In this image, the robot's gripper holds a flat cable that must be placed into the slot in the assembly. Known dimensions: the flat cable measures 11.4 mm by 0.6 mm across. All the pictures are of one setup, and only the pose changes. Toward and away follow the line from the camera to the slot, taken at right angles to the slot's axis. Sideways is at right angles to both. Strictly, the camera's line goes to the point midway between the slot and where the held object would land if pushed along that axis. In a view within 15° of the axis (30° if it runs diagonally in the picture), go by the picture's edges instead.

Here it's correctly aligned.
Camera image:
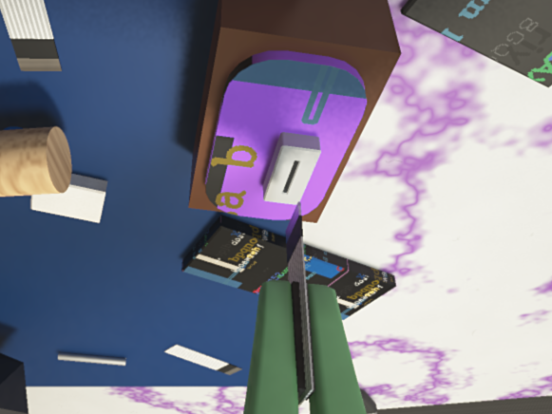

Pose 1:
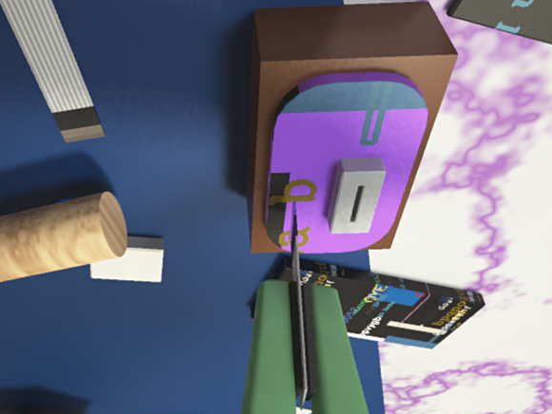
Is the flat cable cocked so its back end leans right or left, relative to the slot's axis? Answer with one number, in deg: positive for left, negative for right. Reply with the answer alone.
4
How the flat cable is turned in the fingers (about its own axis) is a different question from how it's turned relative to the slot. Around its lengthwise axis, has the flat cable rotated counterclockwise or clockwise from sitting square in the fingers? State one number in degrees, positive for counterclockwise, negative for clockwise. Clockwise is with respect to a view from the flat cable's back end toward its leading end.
11
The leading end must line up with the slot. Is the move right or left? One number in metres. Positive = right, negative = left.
0.0150
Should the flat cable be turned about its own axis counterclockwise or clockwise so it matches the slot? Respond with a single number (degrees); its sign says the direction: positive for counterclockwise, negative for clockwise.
-2

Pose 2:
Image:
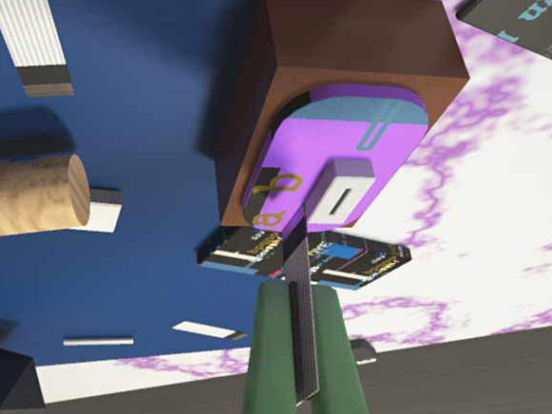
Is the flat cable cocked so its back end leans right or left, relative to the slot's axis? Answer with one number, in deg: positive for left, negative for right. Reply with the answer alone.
4
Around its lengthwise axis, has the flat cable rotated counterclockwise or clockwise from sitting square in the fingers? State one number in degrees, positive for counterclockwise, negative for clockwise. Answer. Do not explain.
-10
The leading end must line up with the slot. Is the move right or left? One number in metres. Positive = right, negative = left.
0.0112
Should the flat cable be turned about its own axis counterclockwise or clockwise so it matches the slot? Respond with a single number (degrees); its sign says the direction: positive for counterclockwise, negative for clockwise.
10

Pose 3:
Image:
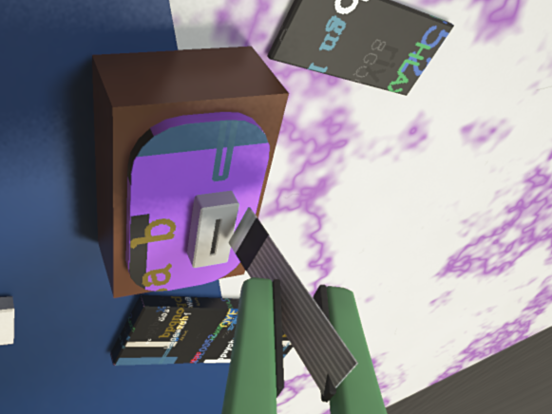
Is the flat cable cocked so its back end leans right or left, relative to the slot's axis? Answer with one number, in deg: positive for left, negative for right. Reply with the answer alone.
-4
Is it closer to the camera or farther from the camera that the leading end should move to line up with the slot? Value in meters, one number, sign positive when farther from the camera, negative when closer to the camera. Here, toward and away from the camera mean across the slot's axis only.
0.0016
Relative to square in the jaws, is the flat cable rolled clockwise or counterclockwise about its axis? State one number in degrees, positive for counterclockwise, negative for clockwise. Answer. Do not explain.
-16
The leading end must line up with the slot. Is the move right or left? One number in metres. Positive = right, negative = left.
-0.0064
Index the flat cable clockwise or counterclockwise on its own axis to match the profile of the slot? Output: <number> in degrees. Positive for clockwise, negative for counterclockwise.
-18

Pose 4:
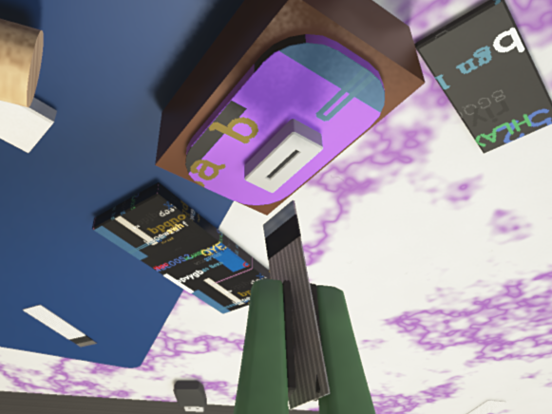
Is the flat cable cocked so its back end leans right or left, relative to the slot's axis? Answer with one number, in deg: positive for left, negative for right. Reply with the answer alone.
-6
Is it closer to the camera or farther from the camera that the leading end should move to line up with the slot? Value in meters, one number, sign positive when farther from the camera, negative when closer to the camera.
0.0006
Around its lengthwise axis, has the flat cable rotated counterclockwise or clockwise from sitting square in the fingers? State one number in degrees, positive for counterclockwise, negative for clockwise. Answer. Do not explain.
-24
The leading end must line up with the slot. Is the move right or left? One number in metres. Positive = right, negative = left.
0.0015
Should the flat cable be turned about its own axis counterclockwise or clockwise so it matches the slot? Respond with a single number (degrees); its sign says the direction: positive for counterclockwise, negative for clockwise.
0

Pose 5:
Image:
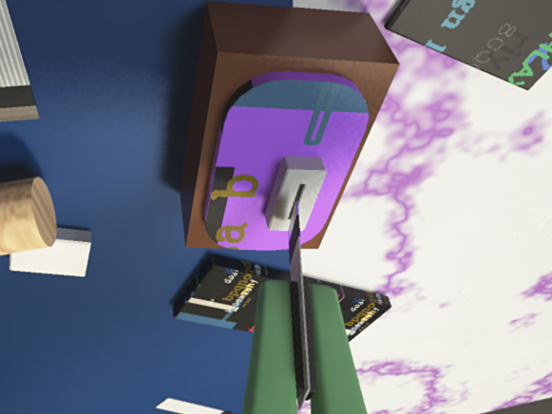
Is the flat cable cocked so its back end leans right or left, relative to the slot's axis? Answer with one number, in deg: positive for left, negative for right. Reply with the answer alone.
9
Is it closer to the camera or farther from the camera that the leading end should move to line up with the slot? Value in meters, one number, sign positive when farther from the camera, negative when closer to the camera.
-0.0005
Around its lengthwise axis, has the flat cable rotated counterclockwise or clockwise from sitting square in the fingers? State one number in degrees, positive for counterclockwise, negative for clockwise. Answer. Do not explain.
6
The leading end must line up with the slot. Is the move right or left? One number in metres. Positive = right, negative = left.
0.0017
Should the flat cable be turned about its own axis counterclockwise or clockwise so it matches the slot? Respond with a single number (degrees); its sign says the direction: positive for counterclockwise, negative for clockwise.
-6

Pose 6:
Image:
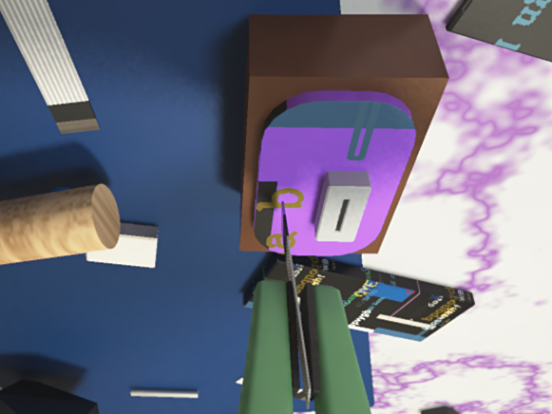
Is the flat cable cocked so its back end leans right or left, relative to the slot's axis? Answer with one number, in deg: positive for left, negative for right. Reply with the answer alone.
-4
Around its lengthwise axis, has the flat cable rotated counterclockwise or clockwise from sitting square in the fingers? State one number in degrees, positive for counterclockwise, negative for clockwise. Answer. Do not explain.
15
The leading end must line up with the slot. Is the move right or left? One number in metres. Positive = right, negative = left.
0.0138
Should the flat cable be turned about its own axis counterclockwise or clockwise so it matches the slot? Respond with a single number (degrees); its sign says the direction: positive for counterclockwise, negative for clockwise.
-6

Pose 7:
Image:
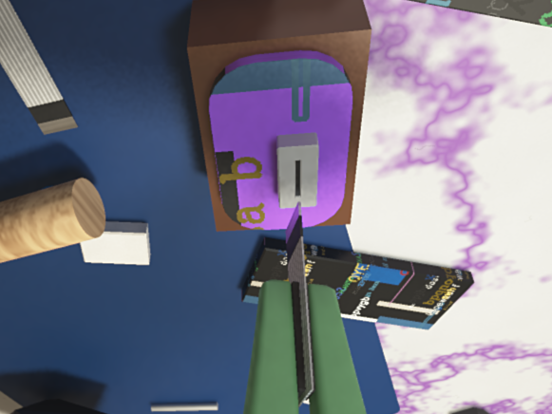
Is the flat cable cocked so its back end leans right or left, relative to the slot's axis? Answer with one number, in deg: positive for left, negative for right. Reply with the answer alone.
1
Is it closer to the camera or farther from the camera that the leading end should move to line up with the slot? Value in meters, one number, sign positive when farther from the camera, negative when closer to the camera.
-0.0019
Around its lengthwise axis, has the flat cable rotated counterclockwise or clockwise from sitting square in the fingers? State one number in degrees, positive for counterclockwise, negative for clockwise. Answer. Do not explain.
0
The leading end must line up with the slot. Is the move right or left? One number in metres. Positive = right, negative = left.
0.0020
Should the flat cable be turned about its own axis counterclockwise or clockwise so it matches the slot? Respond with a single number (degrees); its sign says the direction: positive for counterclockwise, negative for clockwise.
15
